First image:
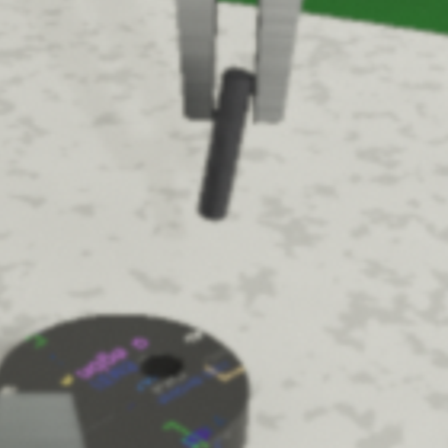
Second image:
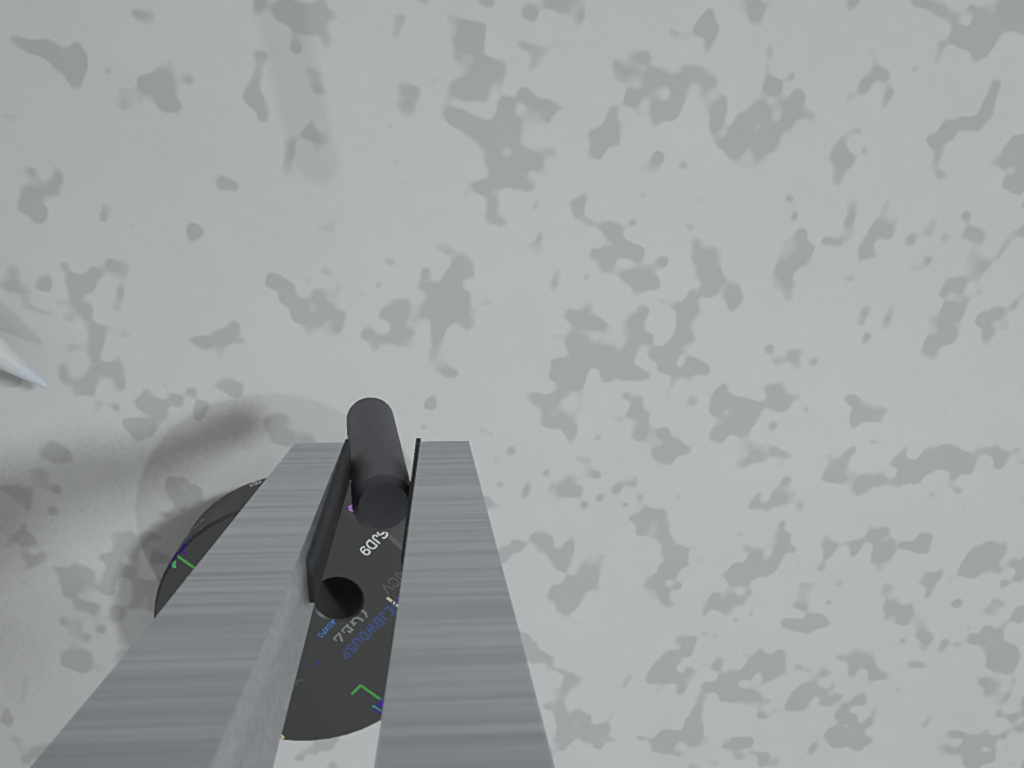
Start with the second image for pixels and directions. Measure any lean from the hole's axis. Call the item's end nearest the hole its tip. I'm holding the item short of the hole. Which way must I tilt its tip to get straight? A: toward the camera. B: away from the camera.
A

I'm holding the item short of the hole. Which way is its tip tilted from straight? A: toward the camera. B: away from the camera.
B

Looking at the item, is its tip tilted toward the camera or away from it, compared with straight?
away

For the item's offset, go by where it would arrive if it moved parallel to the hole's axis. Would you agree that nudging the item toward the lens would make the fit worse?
Yes

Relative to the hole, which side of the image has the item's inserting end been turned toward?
Left

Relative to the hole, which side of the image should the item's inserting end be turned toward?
Right
